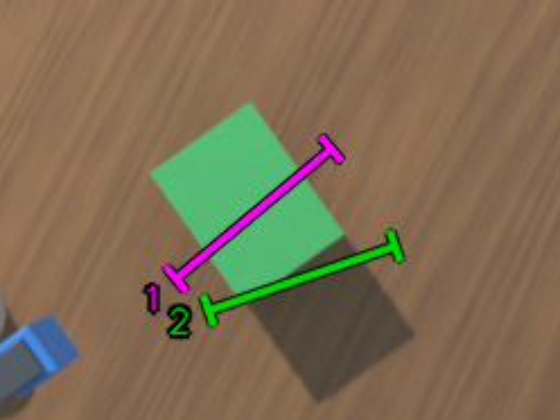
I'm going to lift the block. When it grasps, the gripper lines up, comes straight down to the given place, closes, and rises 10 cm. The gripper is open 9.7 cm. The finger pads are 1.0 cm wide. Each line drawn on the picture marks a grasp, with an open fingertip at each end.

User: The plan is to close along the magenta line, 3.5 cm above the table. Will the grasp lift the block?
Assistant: Yes.
